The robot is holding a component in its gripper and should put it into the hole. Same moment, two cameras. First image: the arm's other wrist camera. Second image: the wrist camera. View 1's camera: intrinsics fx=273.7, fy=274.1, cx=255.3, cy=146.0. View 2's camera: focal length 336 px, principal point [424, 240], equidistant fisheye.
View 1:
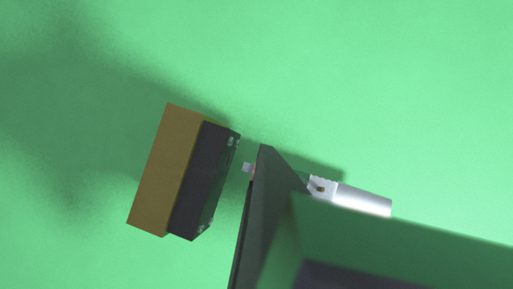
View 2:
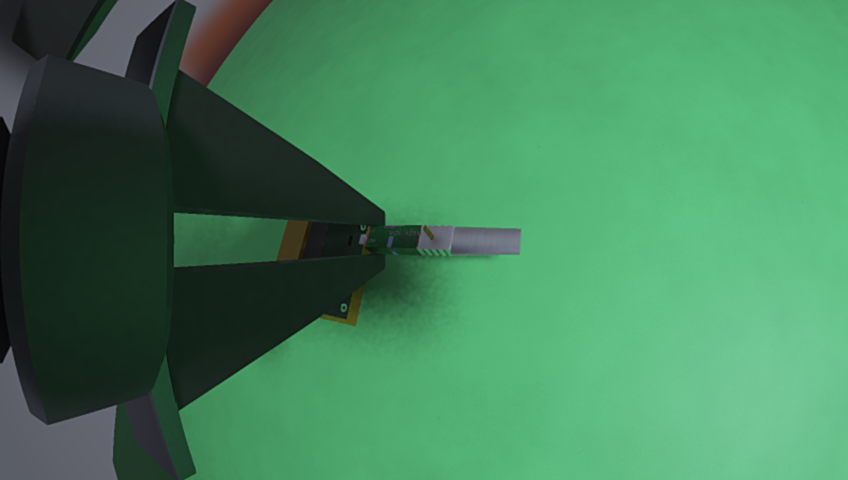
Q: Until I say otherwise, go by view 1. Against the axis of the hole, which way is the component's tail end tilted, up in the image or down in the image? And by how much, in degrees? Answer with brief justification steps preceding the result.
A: Tip at [242, 166]
50 mm back along its center line: [337, 194]
If it were straight, that would be at [338, 199]
The difference has a component of 4.4 px up in the image
At about 2.02 px/mm, that's 4.4 / 2.02 = 2.2 mm
Its tail end leans asin(2.2 / 50) = 3° that way, so its tip points down in the image
Answer: 3° up

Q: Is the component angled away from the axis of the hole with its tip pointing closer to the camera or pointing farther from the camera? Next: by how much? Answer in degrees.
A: 6° closer

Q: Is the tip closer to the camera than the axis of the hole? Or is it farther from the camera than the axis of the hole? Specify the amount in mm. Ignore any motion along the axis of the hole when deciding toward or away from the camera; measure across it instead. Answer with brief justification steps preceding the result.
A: View 1: tip at [242, 166], hole at [228, 160]
View 2: tip at [361, 239], hole at [350, 240]
Let g be the gap along the axis, d the offset away from view 1's camera, and s the offset downward in view 1
s ≈ 0.2 mm
In view 1 it looks 8.1 mm out along the axis: 0.98 g + 0.21 d = 8.1
In view 2 it looks 5.3 mm out along the axis: 0.72 g + 0.63 d - 0.29 s = 5.3
Solving: g = 8.5 mm, d = -1.2 mm
Answer: 1.2 mm closer

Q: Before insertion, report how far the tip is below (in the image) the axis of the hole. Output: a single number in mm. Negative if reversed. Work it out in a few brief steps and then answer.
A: Tip at [242, 166], hole at [228, 160]
Gap along the axis ≈ 8.6 mm
Pushed straight in, it lands at [227, 160]
Its miss has a component of 0.3 px down in the image
Scale that way ≈ 1.94 px/mm
Offset = 0.3 / 1.94 = 0.2 mm
Answer: 0.2
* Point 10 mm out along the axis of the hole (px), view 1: [245, 166]
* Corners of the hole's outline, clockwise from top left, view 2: [349, 234], [353, 236], [350, 246], [347, 244]
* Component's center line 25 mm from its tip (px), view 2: [405, 240]
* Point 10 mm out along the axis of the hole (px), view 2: [364, 240]
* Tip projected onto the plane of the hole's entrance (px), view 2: [348, 239]

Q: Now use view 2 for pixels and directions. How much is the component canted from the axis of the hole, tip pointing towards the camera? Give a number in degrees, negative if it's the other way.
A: 7

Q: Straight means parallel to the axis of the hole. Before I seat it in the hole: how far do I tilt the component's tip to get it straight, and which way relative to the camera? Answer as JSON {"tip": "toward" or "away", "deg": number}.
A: {"tip": "away", "deg": 7}
